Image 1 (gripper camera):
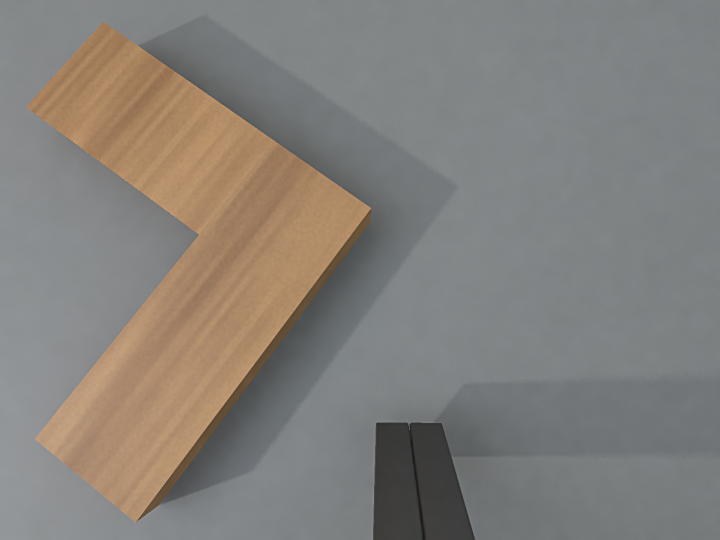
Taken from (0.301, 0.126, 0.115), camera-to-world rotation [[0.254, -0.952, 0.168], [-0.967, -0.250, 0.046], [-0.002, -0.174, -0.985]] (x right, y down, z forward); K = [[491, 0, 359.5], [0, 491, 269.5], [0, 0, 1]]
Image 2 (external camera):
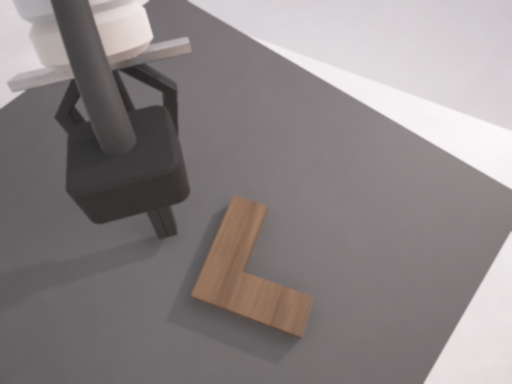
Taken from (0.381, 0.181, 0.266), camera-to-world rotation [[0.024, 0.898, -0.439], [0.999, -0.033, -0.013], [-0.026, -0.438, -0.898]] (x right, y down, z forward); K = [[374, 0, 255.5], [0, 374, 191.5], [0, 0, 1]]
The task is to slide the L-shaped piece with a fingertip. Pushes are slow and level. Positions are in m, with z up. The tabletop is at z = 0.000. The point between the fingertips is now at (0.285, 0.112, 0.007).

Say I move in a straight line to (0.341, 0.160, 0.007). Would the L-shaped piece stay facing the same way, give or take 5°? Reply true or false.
false
